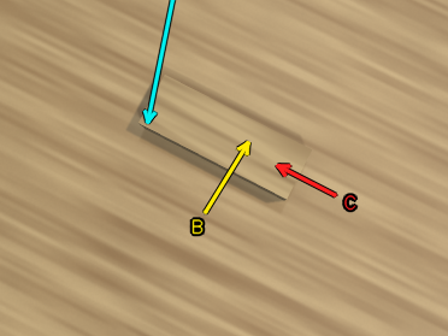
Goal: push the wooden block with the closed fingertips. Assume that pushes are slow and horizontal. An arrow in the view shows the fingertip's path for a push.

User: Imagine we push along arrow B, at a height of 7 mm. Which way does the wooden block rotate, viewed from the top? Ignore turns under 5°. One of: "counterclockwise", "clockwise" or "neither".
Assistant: counterclockwise
